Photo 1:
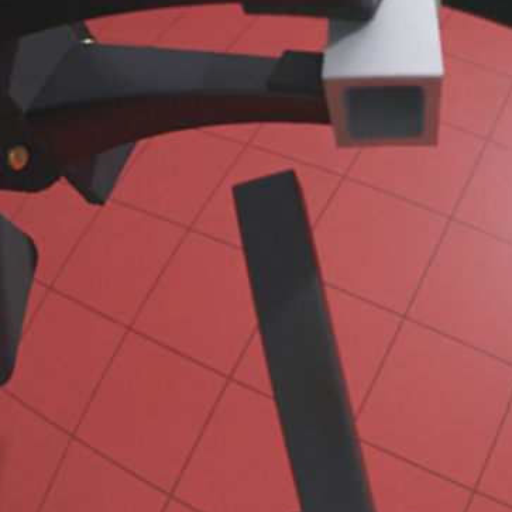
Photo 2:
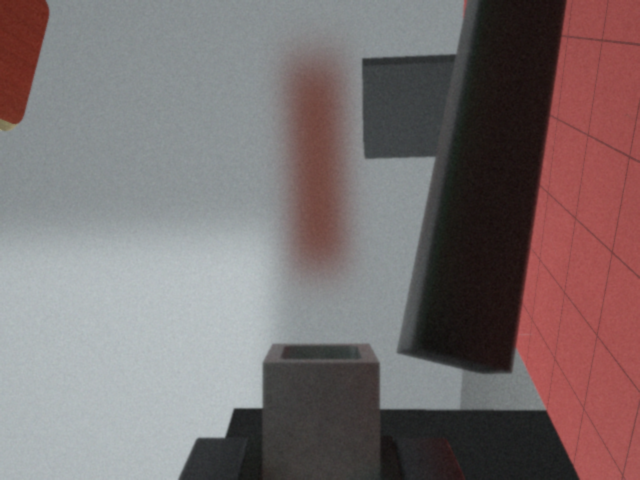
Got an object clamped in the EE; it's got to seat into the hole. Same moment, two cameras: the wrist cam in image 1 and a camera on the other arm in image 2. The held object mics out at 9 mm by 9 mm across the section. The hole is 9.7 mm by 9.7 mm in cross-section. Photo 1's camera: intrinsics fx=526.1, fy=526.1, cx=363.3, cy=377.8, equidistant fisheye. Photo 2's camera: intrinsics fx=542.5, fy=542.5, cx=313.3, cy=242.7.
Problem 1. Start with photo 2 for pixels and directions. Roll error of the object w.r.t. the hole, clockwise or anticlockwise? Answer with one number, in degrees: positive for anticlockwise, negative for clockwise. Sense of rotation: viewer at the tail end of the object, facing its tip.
0.0

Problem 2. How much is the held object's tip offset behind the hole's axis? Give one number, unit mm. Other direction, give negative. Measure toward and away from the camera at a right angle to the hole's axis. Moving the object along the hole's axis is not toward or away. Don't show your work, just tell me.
-16

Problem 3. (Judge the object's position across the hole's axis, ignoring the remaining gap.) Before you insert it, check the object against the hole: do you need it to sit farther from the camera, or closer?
Farther

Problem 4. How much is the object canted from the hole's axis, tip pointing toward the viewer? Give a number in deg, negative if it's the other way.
14.5

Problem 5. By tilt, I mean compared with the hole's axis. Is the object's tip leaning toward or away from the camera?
It's leaning toward the camera.

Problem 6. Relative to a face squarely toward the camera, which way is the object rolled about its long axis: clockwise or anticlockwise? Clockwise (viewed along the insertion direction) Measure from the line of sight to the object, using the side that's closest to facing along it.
anticlockwise

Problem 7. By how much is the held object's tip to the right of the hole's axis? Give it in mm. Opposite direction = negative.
14

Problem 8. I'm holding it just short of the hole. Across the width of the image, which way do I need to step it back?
To the left.

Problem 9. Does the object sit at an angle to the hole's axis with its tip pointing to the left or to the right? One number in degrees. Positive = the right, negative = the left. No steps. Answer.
-12.1
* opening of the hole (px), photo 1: (384, 113)
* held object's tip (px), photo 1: (268, 188)
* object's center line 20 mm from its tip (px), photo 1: (296, 323)
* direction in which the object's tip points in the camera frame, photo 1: [-0.22, -0.97, 0.02]
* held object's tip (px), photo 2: (449, 362)
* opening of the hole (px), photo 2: (320, 352)
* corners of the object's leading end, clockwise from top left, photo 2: (395, 352), (411, 348), (514, 373), (481, 374)
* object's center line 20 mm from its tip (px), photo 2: (483, 168)
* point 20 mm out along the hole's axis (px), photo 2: (320, 192)
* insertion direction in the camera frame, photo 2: [0.00, 1.00, -0.02]
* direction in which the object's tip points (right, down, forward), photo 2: [-0.23, 0.94, -0.24]
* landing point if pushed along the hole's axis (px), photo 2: (449, 384)
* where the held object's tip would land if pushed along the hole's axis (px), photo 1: (269, 176)

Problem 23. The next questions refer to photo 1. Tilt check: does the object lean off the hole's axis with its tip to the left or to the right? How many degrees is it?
15.1 degrees left

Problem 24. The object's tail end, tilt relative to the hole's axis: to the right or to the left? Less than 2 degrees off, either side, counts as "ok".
right

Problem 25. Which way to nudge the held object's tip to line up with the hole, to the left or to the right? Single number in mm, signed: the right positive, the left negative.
14
